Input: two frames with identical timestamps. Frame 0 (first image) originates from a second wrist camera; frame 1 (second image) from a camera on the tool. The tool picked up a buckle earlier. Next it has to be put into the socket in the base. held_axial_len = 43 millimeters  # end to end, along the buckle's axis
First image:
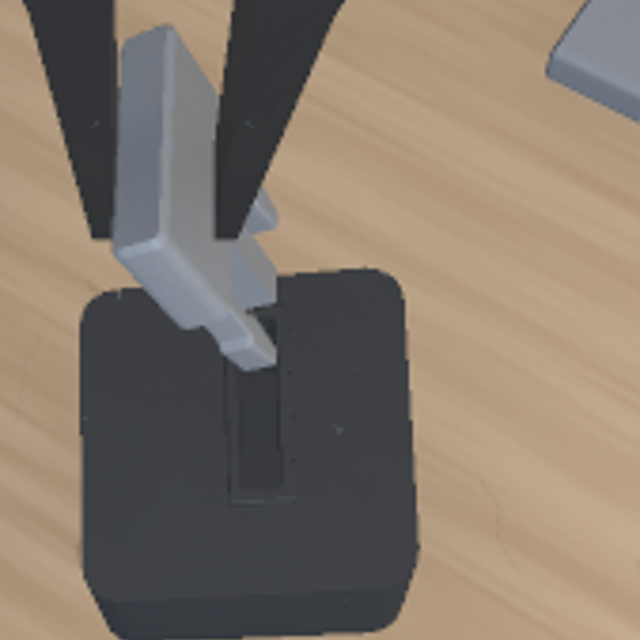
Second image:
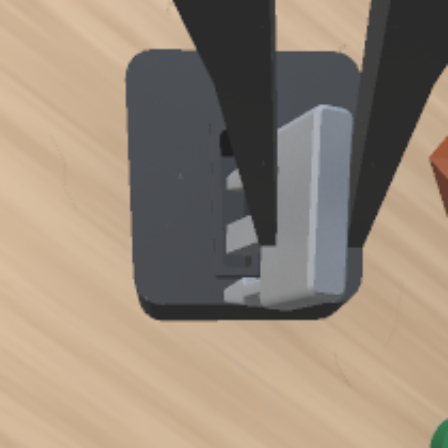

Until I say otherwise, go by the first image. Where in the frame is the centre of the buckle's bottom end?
(260, 290)
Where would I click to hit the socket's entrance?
(258, 402)
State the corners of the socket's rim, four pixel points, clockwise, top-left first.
(234, 319), (275, 315), (282, 488), (240, 491)
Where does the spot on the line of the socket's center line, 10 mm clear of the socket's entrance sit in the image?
(257, 376)
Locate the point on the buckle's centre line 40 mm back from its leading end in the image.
(151, 150)
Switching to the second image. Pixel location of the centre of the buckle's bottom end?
(236, 241)
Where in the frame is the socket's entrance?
(236, 199)
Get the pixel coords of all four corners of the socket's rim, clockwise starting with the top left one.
(219, 129), (249, 129), (252, 268), (223, 268)
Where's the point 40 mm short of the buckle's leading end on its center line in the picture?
(323, 207)
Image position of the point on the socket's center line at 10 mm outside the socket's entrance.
(238, 188)
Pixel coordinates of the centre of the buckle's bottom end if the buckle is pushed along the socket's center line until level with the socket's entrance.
(233, 254)
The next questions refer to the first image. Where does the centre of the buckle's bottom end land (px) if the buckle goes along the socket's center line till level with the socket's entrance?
(261, 333)
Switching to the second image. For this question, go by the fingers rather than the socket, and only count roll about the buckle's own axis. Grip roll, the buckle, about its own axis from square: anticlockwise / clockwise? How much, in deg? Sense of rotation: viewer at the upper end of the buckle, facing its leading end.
Clockwise, 1 degree
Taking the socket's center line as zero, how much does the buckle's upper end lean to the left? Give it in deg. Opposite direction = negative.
-21
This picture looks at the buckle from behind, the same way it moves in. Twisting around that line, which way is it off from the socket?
Clockwise.
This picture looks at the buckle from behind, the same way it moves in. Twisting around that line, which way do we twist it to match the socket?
Counterclockwise.
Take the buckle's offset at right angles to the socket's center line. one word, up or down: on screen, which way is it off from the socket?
down
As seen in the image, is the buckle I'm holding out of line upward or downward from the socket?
downward
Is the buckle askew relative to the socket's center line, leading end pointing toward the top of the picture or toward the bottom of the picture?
Up
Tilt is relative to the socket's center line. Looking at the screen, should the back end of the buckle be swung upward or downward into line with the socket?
upward
